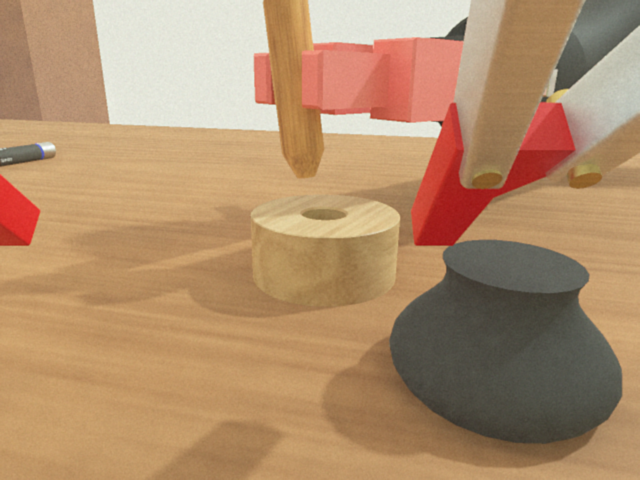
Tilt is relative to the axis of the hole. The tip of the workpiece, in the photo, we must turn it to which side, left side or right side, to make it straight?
left
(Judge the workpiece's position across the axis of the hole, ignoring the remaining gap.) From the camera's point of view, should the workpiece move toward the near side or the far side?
Toward the near side.
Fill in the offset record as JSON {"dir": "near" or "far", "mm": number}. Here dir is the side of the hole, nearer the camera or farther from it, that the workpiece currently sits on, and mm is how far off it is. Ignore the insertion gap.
{"dir": "far", "mm": 9}
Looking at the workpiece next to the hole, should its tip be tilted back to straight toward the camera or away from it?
Its tip should be tilted back away from the camera.
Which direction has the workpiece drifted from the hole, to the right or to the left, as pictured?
It has drifted to the left.
